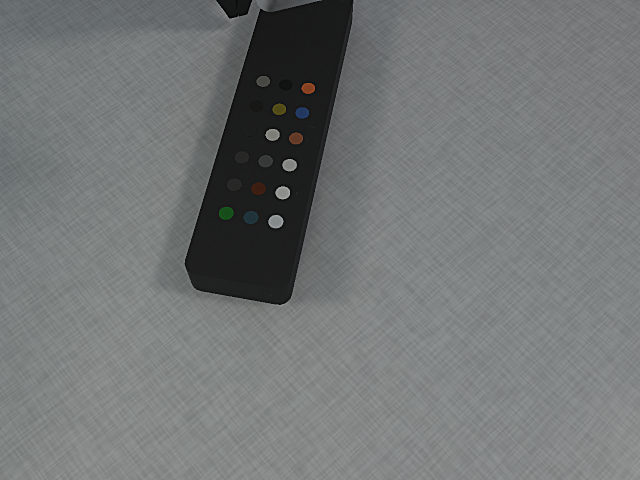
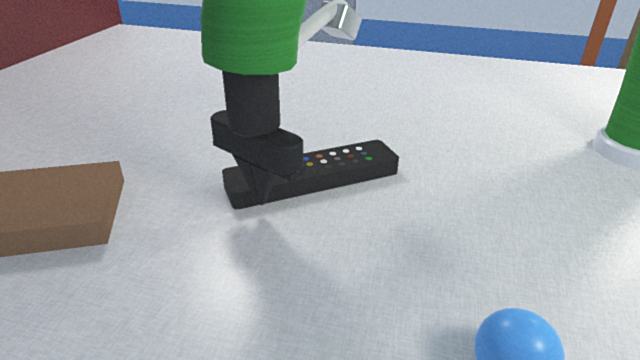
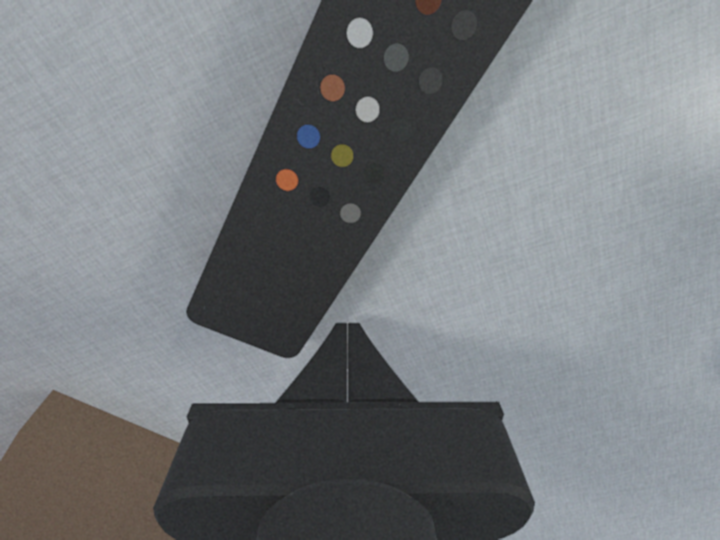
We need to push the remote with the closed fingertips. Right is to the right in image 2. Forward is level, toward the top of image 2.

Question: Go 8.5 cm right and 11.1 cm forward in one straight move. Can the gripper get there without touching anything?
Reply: No.
